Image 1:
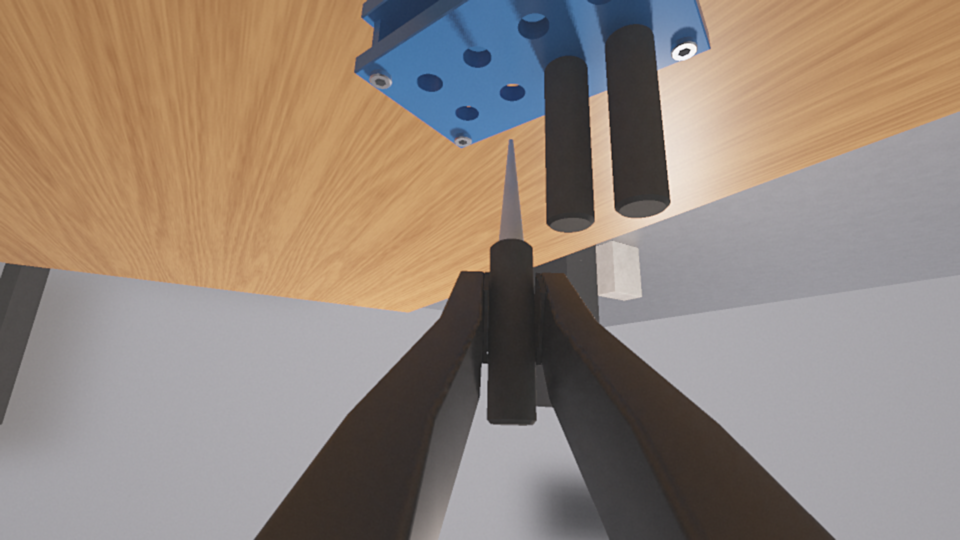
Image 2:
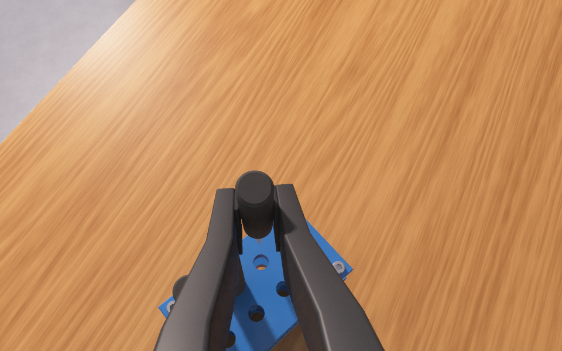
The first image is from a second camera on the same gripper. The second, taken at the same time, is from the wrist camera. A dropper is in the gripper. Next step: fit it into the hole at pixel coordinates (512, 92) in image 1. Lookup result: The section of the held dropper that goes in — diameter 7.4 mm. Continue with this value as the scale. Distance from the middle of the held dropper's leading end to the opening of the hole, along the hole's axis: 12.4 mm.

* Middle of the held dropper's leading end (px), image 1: (511,140)
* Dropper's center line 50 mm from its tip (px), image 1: (511,293)
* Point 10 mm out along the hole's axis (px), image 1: (512,121)
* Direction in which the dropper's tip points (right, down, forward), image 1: [0.02, -0.93, 0.37]
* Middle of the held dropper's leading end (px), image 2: (259,242)
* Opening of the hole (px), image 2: (260,262)
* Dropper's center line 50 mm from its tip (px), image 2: (257,216)
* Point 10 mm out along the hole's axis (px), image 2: (260,256)
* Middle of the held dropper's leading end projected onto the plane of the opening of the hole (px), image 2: (260,249)
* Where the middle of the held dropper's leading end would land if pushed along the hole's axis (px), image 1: (511,106)
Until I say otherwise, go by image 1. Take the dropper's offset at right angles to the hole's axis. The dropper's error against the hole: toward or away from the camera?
Away
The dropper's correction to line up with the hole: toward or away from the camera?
Toward
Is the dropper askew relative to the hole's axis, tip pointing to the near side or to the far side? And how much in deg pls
Far side, 6°
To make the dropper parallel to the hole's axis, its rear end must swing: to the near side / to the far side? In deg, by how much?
Far side, 6°
